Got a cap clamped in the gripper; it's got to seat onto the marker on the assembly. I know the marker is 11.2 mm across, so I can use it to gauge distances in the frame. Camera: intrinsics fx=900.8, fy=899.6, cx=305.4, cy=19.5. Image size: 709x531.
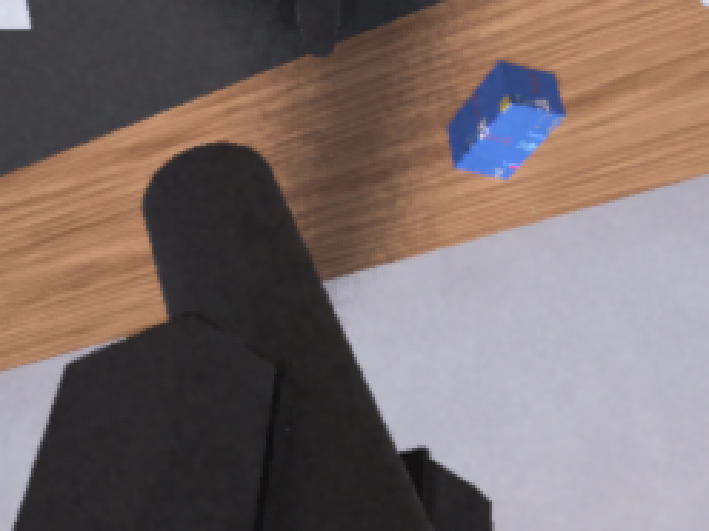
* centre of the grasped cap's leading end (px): [209, 194]
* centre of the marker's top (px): [320, 48]
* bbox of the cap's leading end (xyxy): [141, 140, 273, 245]
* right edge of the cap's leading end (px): [273, 182]
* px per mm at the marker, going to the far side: 5.8
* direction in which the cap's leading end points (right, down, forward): [-0.31, -0.49, 0.82]
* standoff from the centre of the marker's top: 11.9 mm
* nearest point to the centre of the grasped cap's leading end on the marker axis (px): [324, 129]

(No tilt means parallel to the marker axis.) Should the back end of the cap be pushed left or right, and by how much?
Left, 16°

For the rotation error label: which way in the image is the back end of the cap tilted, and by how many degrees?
Right, 16°

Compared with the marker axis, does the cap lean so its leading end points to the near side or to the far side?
far side

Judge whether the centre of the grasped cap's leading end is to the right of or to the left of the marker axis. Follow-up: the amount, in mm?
left, 12.9 mm

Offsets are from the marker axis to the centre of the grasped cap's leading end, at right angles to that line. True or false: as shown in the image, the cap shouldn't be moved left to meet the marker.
True

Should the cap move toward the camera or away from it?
toward

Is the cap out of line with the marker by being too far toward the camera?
No
